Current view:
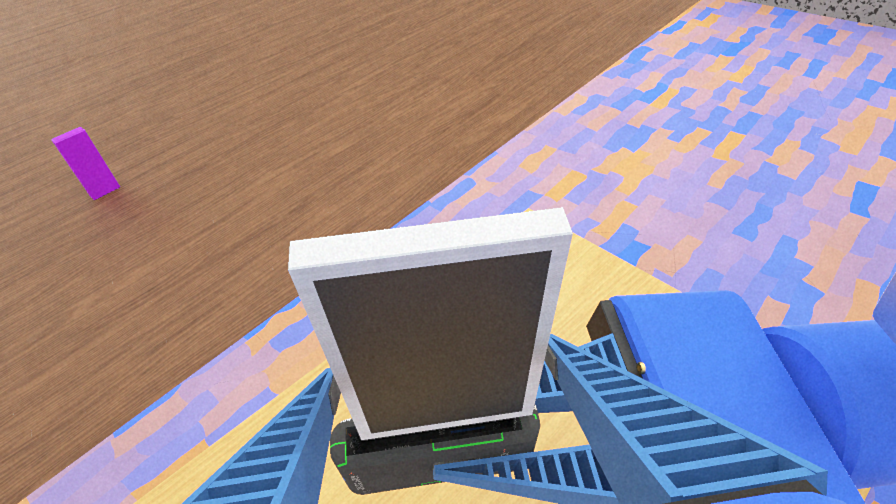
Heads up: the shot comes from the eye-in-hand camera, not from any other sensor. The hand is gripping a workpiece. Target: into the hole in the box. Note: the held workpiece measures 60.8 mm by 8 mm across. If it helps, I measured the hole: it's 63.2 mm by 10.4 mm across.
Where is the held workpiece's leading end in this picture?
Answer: [446, 416]
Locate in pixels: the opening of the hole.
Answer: [433, 428]
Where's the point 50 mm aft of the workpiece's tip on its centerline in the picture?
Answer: [440, 347]
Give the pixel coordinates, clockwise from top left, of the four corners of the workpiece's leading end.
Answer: [360, 418], [526, 394], [532, 415], [361, 440]
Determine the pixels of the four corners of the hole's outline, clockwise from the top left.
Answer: [345, 427], [516, 402], [522, 429], [345, 456]
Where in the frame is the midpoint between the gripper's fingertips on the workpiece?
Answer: [441, 360]
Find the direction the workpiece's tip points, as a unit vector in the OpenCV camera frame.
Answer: [0.03, 0.63, 0.77]
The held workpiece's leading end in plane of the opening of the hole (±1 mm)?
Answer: no
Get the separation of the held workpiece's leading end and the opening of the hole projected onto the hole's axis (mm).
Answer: 3.6 mm
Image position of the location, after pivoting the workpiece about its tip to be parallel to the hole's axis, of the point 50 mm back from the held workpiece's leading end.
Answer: [440, 347]
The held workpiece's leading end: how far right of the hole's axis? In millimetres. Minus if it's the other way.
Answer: 5.0
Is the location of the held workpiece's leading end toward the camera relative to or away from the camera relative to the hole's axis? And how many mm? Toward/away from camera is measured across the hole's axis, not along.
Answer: away, 2.2 mm
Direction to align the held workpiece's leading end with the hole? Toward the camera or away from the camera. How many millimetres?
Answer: toward, 2.2 mm
